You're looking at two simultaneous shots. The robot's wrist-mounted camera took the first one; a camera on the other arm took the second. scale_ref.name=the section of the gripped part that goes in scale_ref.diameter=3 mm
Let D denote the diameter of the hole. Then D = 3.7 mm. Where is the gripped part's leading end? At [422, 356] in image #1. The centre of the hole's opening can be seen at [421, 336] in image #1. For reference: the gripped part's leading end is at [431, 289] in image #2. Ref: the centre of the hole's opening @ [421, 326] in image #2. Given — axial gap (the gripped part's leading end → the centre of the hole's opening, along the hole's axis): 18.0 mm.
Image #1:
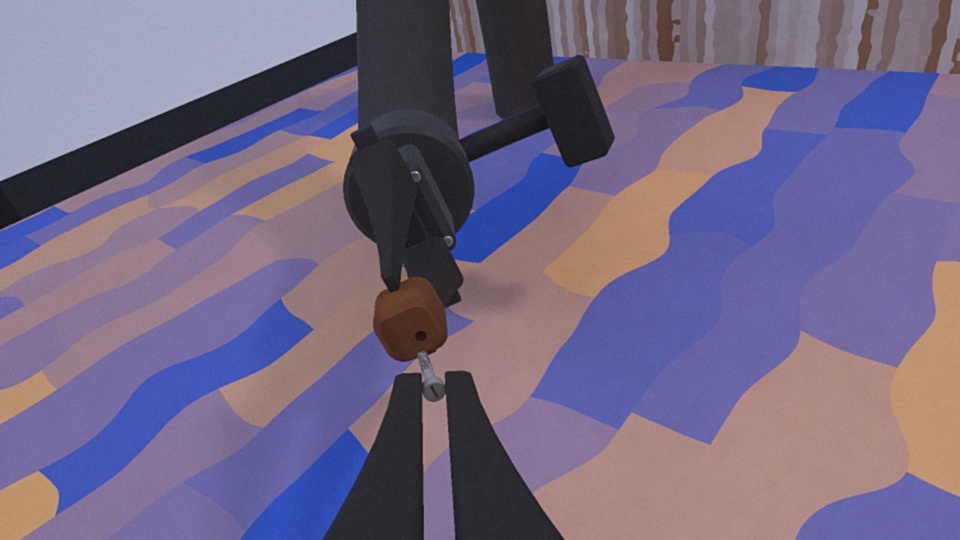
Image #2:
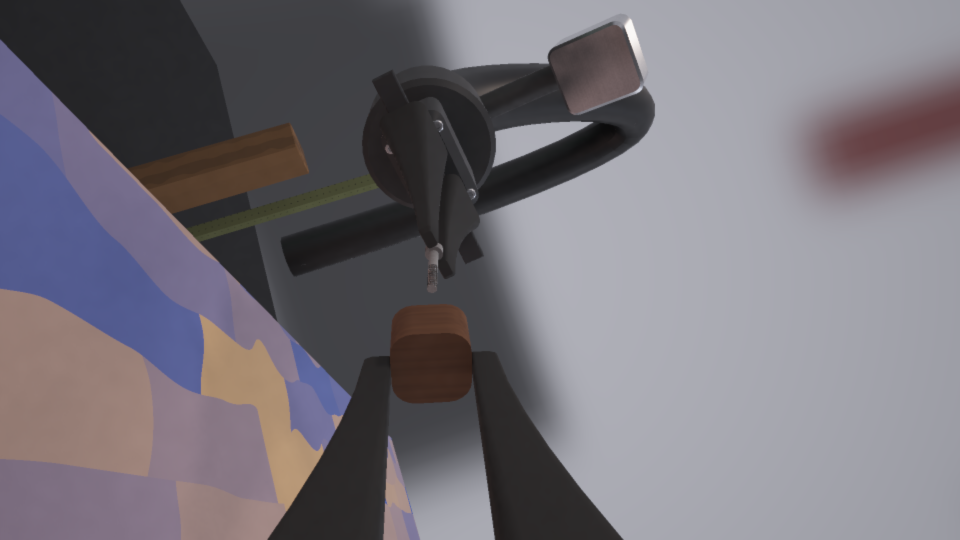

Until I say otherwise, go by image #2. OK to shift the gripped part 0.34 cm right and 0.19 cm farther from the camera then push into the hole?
Not yet. That move goes the wrong way. Tilt the gripped part's rear end 3.6 degrees left and 9.3 degrees farther from the camera, pivoting on its leading end. Move the gripped part 0.34 cm left and 0.19 cm farther from the camera. Then guide it straight in.
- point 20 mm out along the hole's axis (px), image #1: [422, 372]
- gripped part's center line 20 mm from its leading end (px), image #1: [433, 389]
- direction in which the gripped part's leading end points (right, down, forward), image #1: [-0.20, -0.29, 0.94]
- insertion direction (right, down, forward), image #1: [-0.09, -0.41, 0.91]
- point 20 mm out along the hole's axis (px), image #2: [420, 292]
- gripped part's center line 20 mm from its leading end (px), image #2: [433, 251]
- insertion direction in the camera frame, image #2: [0.08, 0.44, -0.90]
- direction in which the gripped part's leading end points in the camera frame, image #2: [0.02, 0.58, -0.82]
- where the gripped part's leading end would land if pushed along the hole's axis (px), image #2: [433, 319]
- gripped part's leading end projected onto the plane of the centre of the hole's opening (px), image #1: [421, 325]
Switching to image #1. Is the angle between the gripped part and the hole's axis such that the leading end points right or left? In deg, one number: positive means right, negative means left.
-6.9
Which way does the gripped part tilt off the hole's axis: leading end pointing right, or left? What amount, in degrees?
left, 6.9 degrees
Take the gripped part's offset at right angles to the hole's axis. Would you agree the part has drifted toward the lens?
Yes
